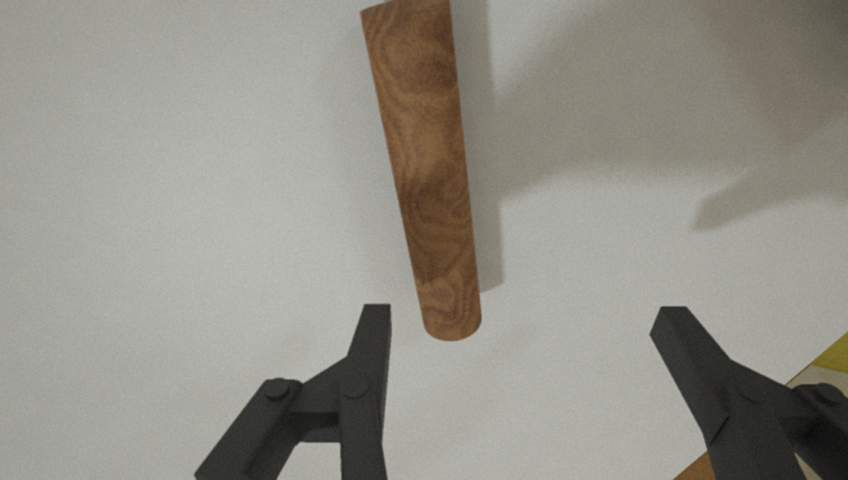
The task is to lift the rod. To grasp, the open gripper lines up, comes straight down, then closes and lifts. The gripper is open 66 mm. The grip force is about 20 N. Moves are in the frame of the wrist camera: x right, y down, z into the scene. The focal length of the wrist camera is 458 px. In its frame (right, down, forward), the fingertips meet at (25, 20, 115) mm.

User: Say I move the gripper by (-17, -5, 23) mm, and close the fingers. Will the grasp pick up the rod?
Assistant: Yes

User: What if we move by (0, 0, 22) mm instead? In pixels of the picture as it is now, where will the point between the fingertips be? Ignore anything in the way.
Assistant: (506, 307)
